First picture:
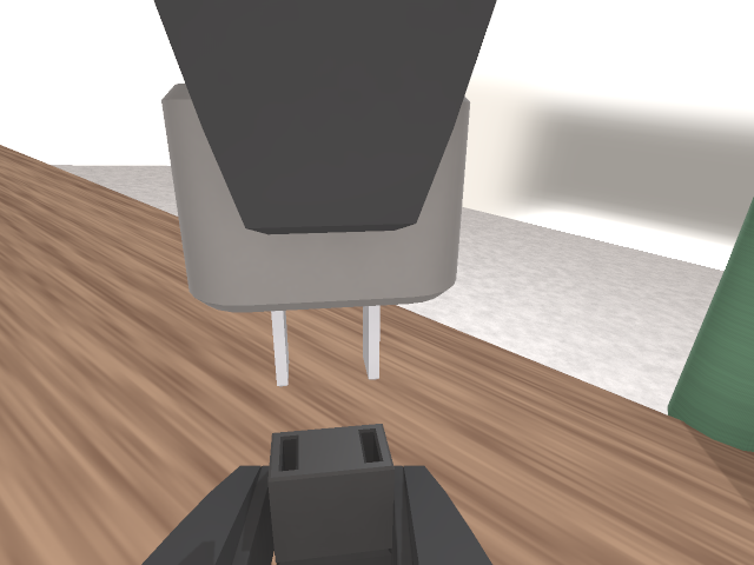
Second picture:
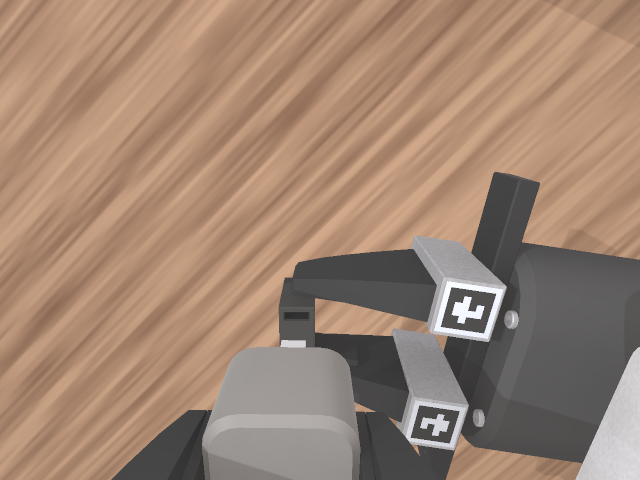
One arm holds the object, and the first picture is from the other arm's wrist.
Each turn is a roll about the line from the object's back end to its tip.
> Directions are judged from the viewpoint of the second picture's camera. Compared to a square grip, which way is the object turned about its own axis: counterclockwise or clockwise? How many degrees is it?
0 deg
